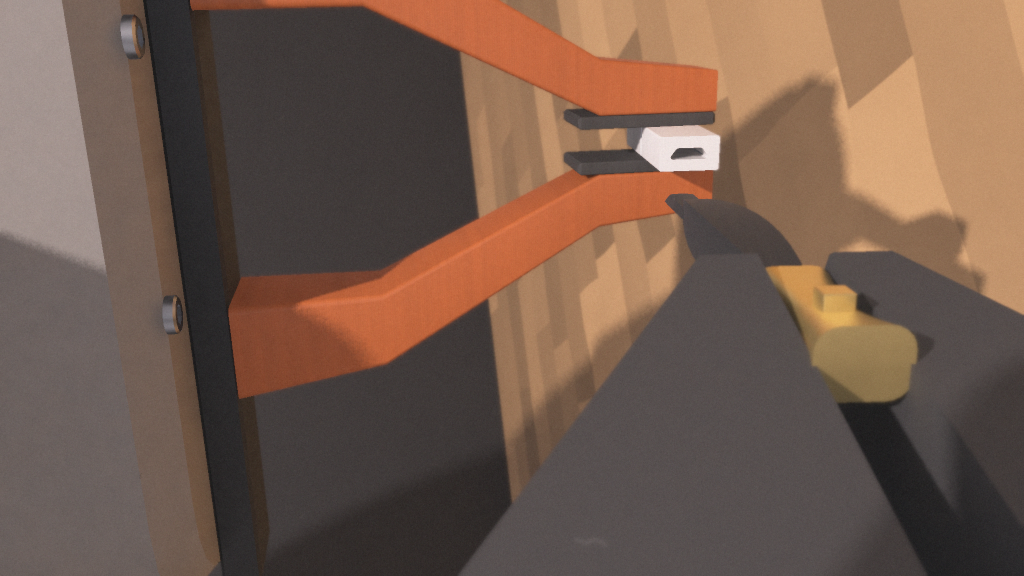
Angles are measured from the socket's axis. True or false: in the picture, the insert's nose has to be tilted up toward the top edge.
True
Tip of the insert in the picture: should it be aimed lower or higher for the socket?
higher
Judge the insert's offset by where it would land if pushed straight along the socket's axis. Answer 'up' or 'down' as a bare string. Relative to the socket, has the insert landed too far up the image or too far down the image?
down
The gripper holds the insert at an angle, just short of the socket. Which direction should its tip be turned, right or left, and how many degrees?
Left, 3 degrees
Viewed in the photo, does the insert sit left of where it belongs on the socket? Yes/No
Yes
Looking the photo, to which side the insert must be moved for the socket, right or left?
Right
